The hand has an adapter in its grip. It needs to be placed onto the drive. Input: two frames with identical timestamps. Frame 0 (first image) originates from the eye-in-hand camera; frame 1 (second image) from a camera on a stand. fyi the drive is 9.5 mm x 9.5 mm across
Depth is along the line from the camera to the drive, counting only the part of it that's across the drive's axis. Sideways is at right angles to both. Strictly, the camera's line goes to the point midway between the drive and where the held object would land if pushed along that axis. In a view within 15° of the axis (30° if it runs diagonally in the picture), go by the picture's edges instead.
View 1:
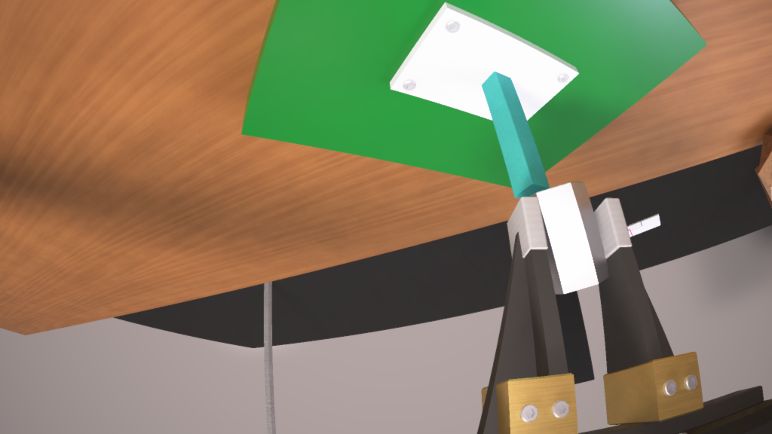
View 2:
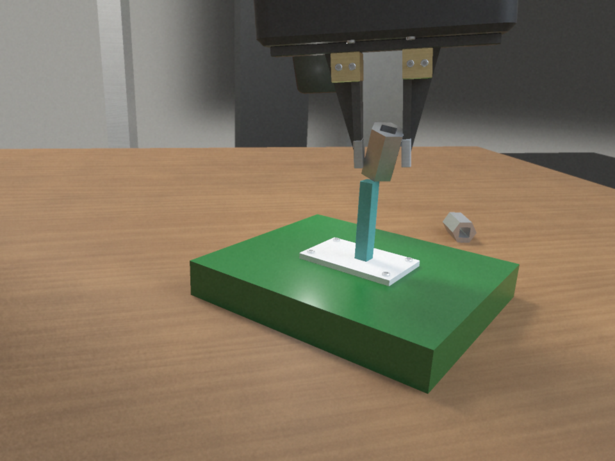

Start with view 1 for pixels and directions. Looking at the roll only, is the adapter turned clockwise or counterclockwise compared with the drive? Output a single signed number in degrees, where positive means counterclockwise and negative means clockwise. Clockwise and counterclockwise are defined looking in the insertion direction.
22
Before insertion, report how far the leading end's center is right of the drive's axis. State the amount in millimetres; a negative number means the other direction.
7
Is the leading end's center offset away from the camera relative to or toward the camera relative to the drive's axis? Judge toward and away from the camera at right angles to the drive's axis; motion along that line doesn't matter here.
toward
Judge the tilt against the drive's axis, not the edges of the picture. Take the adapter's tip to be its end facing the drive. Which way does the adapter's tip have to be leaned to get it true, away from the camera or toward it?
Away
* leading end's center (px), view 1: (552, 191)
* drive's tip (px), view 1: (532, 192)
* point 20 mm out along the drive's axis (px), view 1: (547, 247)
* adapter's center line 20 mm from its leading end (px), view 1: (569, 250)
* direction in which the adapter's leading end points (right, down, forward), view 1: [-0.24, -0.96, 0.16]
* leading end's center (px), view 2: (377, 173)
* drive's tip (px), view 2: (369, 181)
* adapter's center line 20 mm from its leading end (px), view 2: (384, 146)
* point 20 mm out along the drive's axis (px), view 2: (372, 150)
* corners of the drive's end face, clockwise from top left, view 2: (359, 181), (367, 178), (379, 181), (372, 183)
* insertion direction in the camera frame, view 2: [-0.04, 0.95, 0.32]
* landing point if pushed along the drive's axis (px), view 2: (376, 179)
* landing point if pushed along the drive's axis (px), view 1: (549, 181)
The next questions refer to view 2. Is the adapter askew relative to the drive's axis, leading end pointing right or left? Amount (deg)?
left, 8 degrees
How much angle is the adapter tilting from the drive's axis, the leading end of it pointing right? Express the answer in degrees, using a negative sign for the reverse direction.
-8
